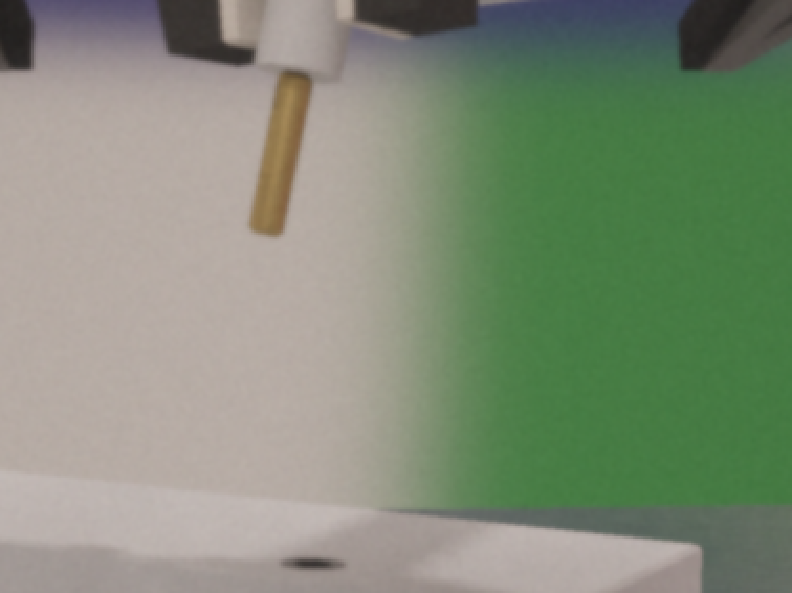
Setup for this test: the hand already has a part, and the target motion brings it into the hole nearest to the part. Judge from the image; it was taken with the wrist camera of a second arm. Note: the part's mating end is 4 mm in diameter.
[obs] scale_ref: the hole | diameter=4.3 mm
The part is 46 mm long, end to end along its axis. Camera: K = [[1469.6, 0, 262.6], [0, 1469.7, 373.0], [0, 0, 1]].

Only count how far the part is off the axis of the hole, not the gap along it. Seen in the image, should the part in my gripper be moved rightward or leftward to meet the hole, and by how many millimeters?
Rightward, 6.0 mm
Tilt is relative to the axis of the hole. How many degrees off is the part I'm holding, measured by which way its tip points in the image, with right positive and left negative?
-10°
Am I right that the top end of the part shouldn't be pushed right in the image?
Yes
